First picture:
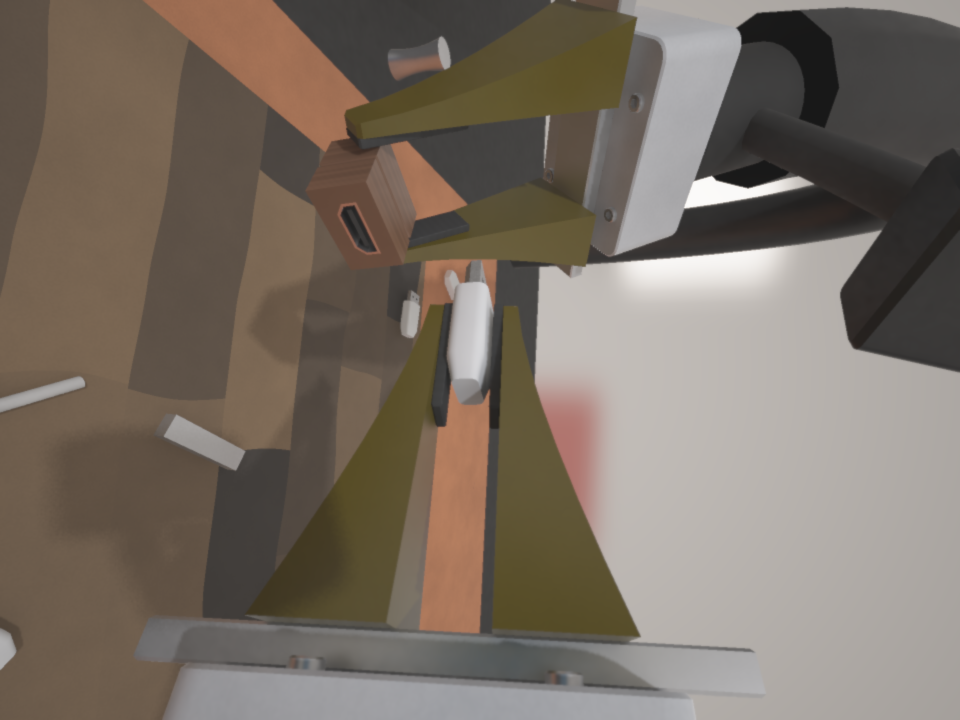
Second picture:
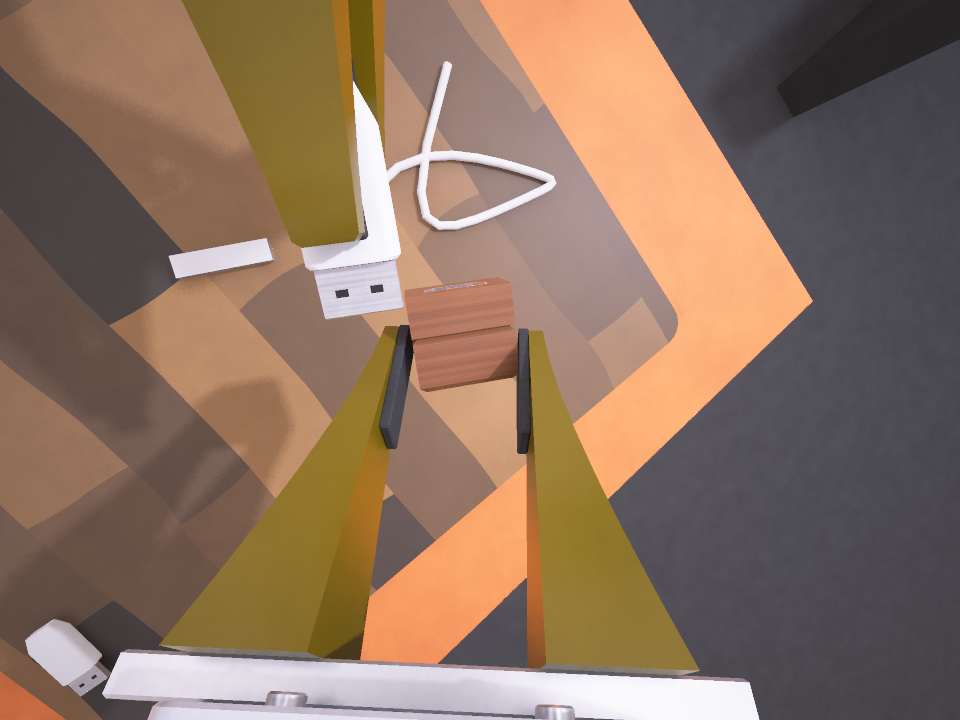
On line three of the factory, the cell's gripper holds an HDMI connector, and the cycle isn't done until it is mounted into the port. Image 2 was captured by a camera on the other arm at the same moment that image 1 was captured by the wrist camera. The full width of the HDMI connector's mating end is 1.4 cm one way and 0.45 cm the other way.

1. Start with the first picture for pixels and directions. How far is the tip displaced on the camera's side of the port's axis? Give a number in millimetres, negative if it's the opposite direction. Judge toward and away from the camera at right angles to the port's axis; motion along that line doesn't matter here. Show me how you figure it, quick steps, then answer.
The first picture: tip at (477, 279), port at (357, 230)
The second picture: tip at (366, 312), port at (454, 286)
Let g be the gap along the axis, d the offset away from the first picture's camera, and s the offset to the right in the first picture
s ≈ 33.4 mm
In the first picture it looks -1.1 mm out along the axis: 0.67 g + 0.72 d - 0.15 s = -1.1
In the second picture it looks -2.6 mm out along the axis: 0.99 g + 0.05 d - 0.11 s = -2.6
Solving: g = 0.9 mm, d = 4.6 mm
So: -4.6

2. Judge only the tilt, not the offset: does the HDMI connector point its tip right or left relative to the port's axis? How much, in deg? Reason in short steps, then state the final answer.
Tip at (477, 279)
30 mm back along its center line: (470, 368)
If it were straight, that would be at (466, 367)
The difference has a component of 3.7 px right
At about 4.15 px/mm, that's 3.7 / 4.15 = 0.9 mm
Its back end leans asin(0.9 / 30) = 2° that way, so its tip points left
So: 2° left

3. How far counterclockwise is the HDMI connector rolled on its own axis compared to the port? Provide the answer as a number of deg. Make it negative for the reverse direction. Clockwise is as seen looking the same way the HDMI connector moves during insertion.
-3
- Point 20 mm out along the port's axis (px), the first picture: (336, 285)
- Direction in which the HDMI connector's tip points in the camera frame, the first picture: [0.05, -0.82, 0.58]
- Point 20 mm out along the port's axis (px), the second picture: (443, 201)
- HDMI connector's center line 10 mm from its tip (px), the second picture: (354, 257)
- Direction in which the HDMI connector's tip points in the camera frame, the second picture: [0.12, 0.94, 0.32]
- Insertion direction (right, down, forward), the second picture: [0.12, 0.95, 0.30]
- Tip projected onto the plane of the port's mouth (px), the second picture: (367, 316)
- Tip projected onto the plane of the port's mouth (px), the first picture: (477, 276)

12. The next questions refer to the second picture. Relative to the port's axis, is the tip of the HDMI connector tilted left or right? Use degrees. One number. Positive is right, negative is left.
1

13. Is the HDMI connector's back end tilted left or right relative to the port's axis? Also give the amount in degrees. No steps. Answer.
1° left
